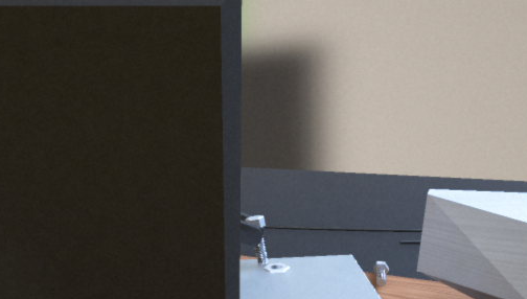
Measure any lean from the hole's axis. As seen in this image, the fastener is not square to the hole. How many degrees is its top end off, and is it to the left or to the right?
8 degrees, to the left

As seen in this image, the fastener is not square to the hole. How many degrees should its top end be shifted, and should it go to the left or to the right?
8 degrees, to the right

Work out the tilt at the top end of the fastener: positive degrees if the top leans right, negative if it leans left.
-8°

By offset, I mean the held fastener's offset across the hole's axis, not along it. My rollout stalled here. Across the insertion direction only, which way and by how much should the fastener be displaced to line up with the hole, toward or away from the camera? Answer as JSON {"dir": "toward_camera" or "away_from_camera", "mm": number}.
{"dir": "toward_camera", "mm": 6}

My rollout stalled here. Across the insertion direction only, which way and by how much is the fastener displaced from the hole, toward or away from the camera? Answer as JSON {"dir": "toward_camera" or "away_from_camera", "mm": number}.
{"dir": "away_from_camera", "mm": 6}

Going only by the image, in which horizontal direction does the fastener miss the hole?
Leftward

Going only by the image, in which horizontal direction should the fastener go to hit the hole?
Rightward

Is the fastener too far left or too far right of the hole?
left
